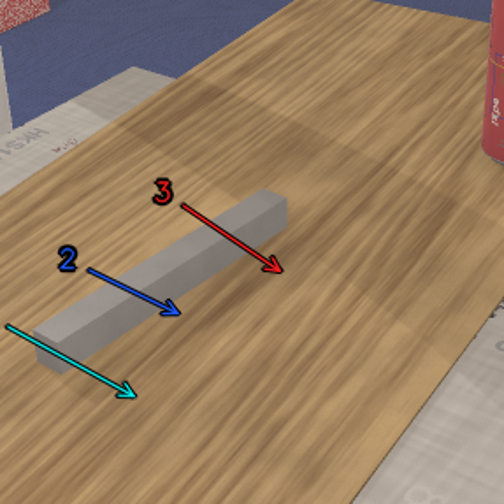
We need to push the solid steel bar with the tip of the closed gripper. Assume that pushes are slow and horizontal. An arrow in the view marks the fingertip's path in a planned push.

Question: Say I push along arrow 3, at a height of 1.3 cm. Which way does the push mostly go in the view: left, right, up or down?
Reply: right

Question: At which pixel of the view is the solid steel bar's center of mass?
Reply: [170, 273]

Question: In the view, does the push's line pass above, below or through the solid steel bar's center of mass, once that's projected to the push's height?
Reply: Above it

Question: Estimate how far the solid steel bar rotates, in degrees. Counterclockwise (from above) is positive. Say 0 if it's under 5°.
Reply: -37
